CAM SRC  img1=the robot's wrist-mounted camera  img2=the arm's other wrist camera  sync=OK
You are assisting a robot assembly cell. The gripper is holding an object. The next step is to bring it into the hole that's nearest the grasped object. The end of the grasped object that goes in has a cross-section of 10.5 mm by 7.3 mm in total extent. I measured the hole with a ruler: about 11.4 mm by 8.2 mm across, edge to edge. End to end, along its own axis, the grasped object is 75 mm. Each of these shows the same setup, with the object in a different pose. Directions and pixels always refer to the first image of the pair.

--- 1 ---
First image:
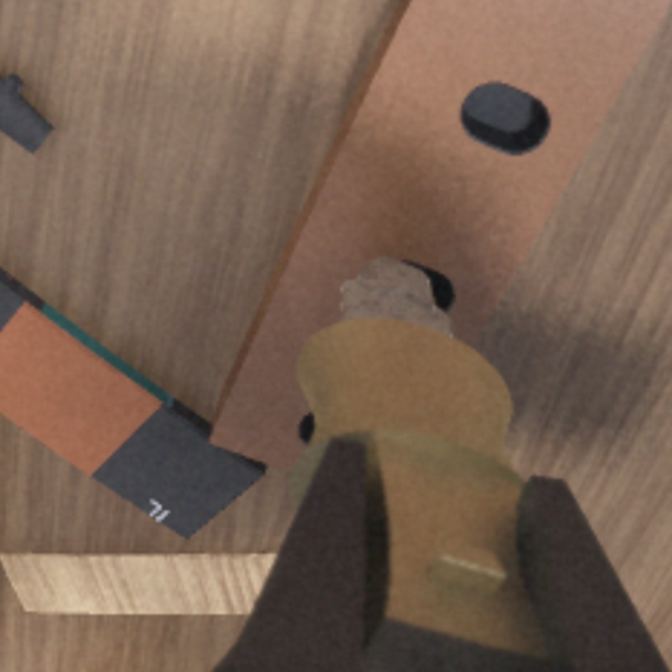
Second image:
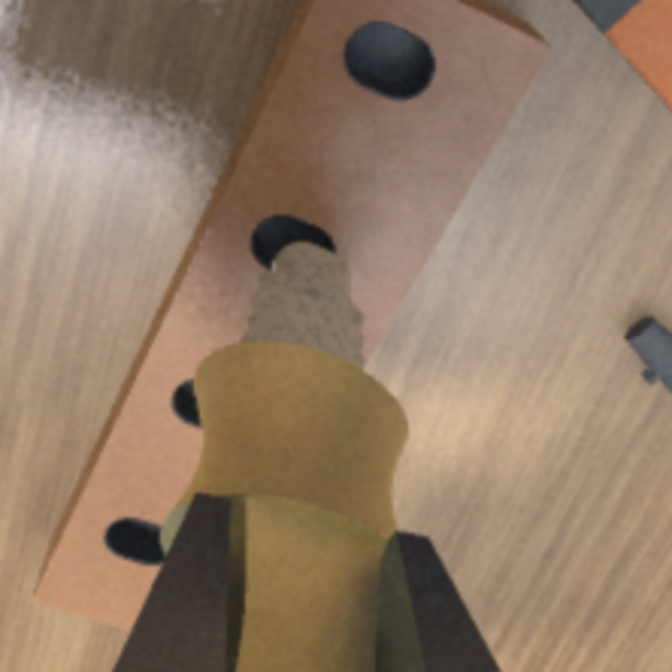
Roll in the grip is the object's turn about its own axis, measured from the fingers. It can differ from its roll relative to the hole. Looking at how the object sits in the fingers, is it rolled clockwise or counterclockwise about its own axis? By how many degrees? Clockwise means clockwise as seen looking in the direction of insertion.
clockwise, 11°
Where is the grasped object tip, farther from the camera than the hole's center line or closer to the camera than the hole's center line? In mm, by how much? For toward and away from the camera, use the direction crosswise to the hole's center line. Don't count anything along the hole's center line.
closer, 2 mm
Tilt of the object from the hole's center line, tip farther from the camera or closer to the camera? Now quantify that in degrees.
farther, 6°
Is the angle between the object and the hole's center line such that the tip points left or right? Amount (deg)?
left, 4°
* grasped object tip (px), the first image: (394, 284)

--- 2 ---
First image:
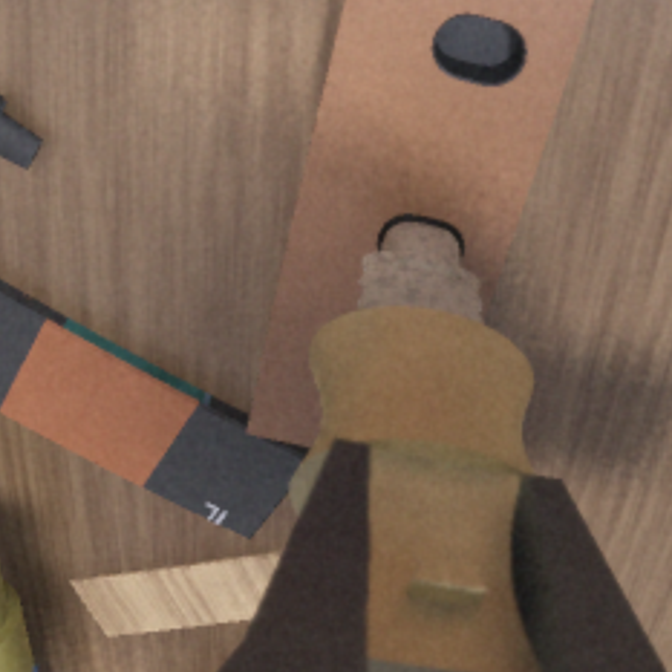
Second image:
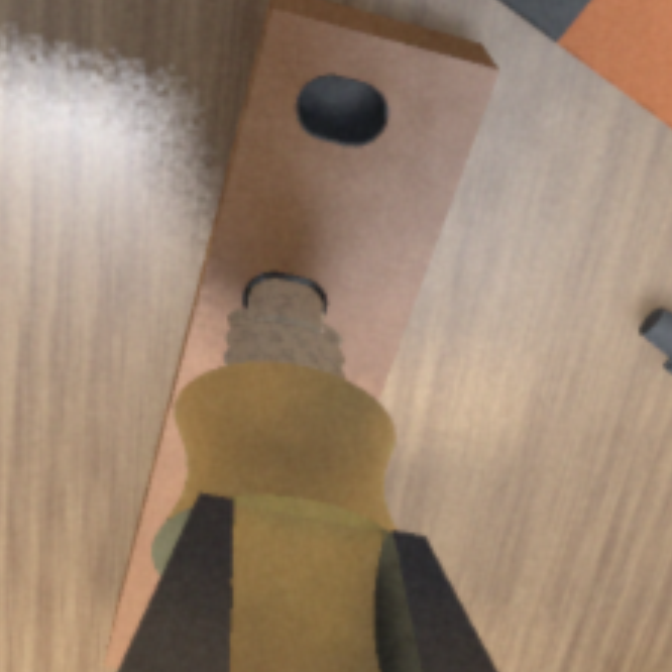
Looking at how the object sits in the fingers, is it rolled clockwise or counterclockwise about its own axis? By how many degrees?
0°
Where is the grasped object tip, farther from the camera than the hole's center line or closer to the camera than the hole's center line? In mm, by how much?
0 mm
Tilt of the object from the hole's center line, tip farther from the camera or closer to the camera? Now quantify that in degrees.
0°
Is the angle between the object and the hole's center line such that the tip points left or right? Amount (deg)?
0°
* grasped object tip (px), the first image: (420, 246)
